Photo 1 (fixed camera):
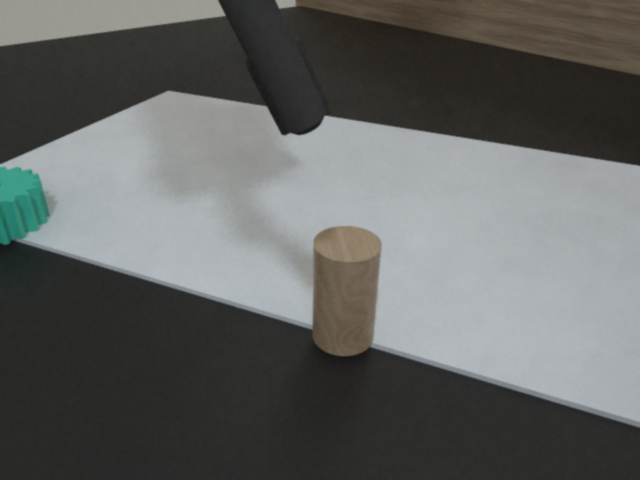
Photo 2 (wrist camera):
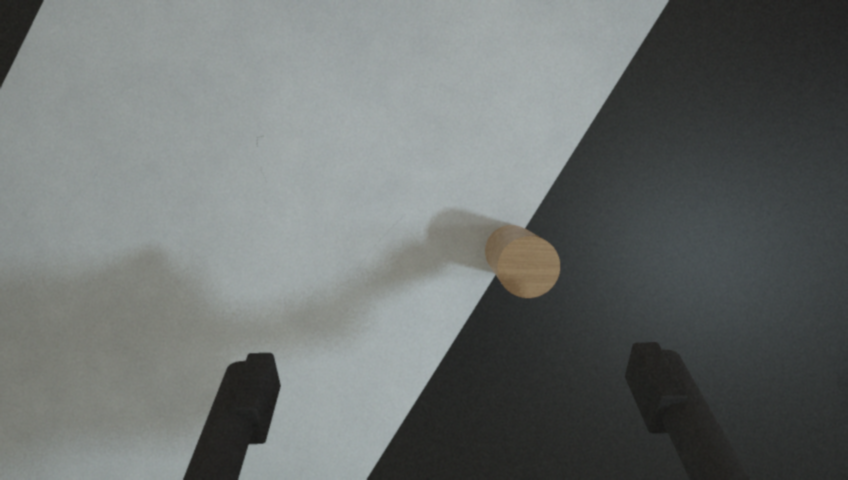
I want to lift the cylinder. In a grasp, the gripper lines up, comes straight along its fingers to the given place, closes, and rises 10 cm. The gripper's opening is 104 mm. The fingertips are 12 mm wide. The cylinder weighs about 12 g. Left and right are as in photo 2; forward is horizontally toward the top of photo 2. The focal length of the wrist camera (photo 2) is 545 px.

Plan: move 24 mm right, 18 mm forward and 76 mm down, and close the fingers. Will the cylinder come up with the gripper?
Yes
